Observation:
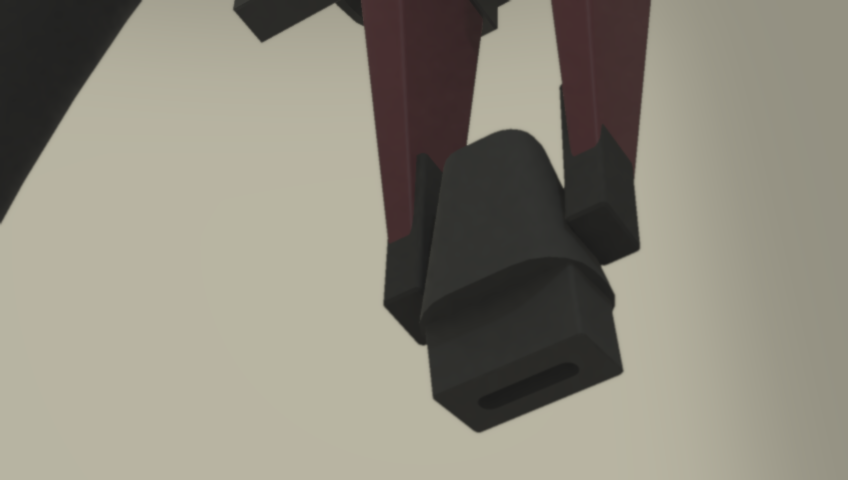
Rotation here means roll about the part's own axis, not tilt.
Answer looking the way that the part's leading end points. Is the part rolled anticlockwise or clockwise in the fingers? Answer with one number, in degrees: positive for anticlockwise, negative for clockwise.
0.0
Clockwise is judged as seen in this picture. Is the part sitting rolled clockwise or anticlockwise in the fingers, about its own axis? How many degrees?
0.0°
